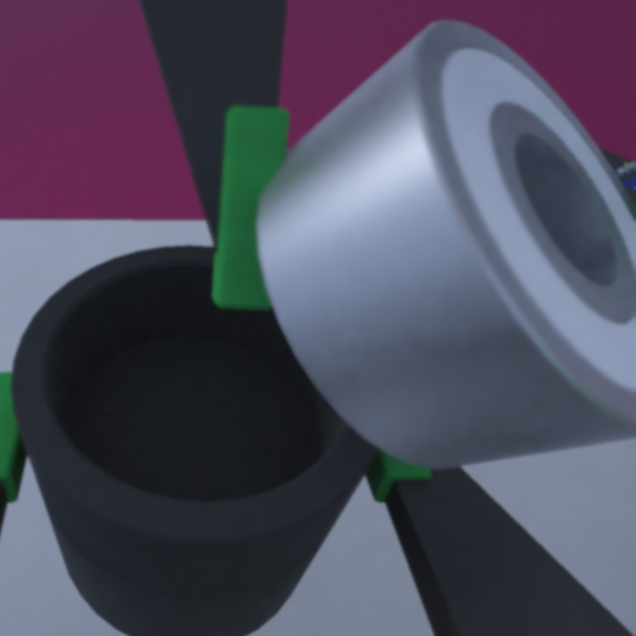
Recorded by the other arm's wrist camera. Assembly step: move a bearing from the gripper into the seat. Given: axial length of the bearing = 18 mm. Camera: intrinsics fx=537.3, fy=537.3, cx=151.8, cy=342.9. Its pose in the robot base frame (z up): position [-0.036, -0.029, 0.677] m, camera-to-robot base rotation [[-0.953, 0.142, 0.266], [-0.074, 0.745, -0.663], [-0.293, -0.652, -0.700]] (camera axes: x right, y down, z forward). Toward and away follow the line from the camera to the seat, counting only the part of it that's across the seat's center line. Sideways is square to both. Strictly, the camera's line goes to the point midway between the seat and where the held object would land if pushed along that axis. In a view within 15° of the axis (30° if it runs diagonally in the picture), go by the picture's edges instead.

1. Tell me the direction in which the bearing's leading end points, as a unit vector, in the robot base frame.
[0.74, -0.24, -0.63]

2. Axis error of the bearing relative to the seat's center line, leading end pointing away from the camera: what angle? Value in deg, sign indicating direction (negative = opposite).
+6

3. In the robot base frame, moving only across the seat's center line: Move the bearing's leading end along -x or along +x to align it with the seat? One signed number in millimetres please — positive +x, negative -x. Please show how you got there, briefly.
Move right ≈ -21.1 mm, along [-0.92, 0.27, -0.28]
Move farther from the camera ≈ -6.1 mm, along [-0.26, -0.96, -0.08]
x: -21.1 × -0.92 + -6.1 × -0.26 = 21.0 mm
So: +21.0

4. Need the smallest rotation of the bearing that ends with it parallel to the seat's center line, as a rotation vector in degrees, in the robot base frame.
[14, 32, 4]

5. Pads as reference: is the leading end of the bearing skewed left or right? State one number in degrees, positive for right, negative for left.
-31

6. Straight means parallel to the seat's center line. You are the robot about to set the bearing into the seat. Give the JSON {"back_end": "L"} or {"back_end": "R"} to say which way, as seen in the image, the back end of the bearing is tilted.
{"back_end": "R"}

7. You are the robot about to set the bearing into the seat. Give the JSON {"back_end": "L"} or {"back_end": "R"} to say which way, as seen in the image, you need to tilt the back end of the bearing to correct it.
{"back_end": "L"}
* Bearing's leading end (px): (393, 291)
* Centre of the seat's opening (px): (197, 358)
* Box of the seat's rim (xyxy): [46, 262, 350, 497]
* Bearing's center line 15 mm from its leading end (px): (530, 225)
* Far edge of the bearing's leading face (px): (414, 190)
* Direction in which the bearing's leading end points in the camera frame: [-0.50, 0.34, 0.80]
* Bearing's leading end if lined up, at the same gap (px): (204, 282)
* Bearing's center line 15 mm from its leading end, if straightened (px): (446, 176)
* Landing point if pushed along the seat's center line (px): (359, 367)
